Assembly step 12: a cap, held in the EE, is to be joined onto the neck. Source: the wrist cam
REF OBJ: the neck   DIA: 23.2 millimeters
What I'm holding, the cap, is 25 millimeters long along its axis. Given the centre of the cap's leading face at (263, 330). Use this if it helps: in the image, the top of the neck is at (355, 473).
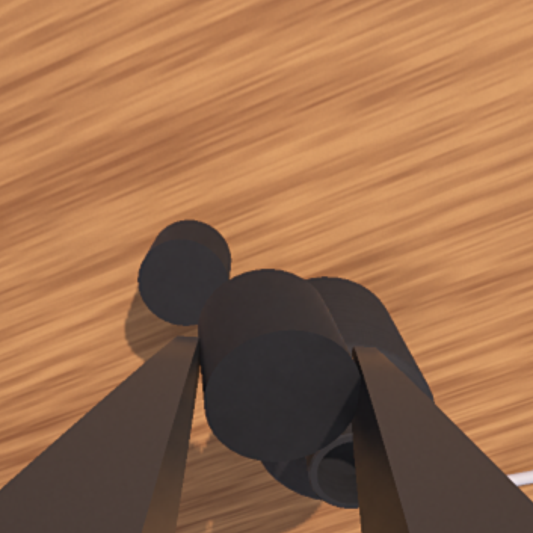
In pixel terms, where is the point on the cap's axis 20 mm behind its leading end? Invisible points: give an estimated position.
(279, 384)

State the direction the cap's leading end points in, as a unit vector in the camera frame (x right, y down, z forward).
[-0.15, -0.53, 0.83]

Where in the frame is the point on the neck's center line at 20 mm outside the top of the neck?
(369, 529)

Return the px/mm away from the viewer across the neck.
3.3

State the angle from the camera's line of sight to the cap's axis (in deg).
29°

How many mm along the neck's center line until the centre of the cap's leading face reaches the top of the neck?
7 mm

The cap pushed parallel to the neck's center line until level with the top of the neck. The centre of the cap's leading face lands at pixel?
(263, 317)

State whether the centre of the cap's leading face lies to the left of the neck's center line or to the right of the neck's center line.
left

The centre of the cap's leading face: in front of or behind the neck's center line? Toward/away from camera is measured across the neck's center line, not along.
in front

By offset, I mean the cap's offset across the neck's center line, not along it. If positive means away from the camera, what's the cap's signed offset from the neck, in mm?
-45 mm

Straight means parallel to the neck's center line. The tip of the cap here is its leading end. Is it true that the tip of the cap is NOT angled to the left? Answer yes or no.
no

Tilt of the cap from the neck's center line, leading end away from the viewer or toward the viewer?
toward

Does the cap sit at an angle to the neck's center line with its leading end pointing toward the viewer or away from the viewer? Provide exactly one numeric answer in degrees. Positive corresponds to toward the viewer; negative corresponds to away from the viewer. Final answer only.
7
